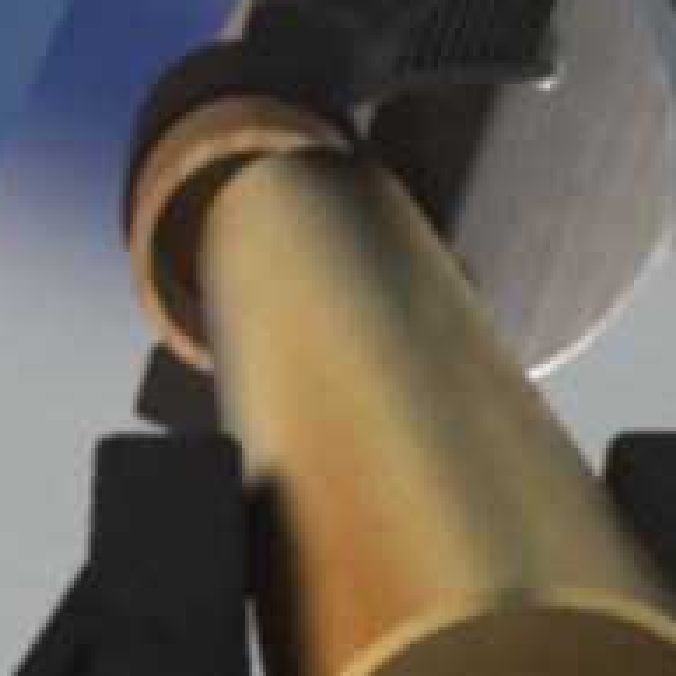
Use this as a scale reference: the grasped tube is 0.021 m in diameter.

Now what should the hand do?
Tilt the grasped tube's tail end 2 deg left, pivoting on its leading end. Shift the grasped tube 4.5 mm left and 2.6 mm down in the image. Then push it straight in.
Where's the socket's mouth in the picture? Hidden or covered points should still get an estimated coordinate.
[257, 258]
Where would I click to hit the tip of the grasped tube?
[311, 261]
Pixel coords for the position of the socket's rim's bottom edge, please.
[255, 364]
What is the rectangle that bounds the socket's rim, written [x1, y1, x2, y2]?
[148, 149, 367, 363]
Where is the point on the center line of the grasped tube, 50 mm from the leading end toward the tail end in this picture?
[384, 448]
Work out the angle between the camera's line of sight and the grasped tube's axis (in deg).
15 deg
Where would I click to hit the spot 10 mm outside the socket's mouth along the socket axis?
[261, 285]
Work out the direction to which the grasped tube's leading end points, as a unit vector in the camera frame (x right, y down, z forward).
[-0.03, -0.39, 0.92]
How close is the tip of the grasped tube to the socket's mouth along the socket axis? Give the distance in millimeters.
Unclear when looking along the axis: about 8 to 28 mm. A side view would settle it.
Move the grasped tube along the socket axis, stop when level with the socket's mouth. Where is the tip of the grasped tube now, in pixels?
[304, 232]
